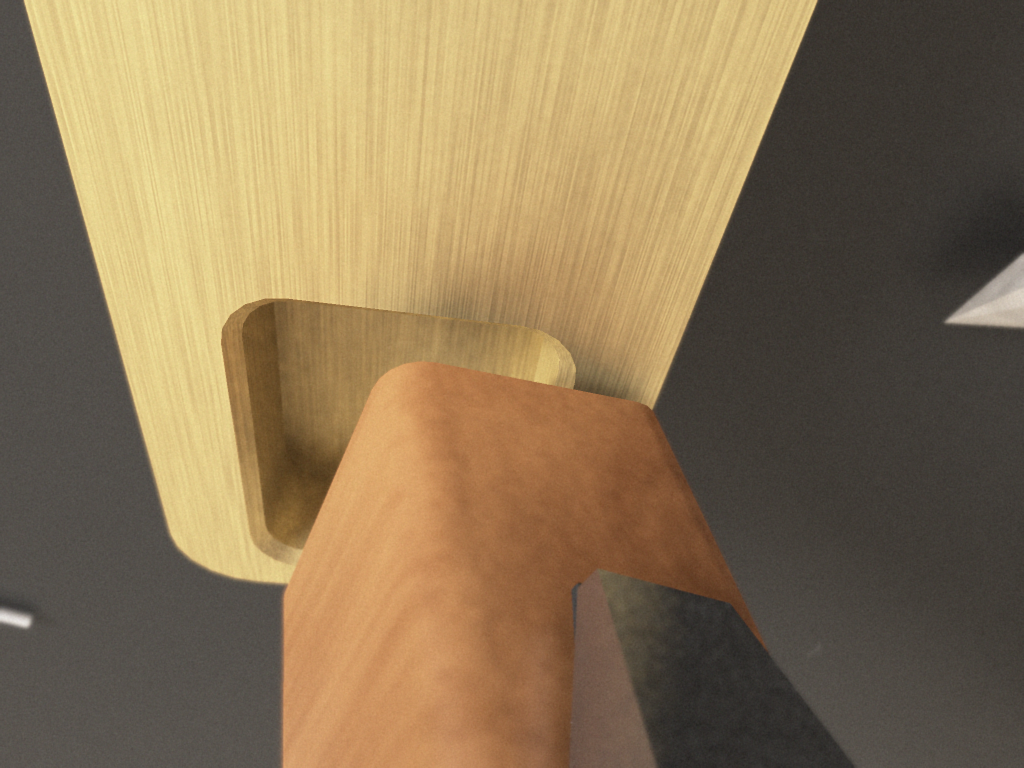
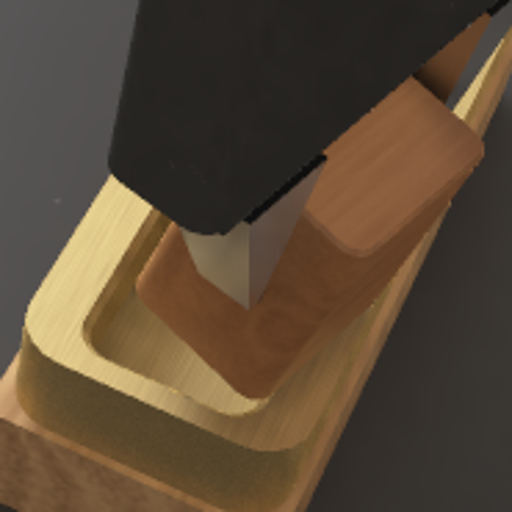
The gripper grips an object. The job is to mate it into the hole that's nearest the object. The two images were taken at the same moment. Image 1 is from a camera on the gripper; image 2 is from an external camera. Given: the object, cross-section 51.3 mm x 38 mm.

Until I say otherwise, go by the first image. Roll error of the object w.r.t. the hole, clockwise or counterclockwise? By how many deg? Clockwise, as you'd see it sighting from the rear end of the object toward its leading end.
clockwise, 16 deg
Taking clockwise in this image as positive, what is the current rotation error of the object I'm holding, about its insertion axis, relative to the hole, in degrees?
+16°
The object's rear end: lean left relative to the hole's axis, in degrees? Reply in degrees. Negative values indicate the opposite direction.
-12
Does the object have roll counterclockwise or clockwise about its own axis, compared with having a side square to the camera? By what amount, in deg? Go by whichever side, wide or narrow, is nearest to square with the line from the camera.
clockwise, 29 deg
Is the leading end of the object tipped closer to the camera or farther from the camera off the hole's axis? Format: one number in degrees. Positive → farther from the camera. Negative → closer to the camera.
+2
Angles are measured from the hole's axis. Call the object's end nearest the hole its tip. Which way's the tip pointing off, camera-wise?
Away from the camera.
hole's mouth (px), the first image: (394, 466)
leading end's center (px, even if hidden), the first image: (460, 512)
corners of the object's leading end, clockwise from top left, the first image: (392, 355), (659, 407), (505, 615), (283, 605)
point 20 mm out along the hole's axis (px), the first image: (377, 591)
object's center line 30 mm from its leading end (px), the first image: (504, 729)
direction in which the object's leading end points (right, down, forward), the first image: [-0.21, -0.68, 0.70]
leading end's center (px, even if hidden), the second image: (257, 291)
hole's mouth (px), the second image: (211, 295)
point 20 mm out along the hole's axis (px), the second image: (226, 238)
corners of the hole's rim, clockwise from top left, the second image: (175, 184), (334, 251), (249, 417), (81, 342)
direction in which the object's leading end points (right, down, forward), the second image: [-0.30, 0.62, 0.72]
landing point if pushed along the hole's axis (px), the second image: (251, 311)
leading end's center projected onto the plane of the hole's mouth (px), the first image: (462, 470)
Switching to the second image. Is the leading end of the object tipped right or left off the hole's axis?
left
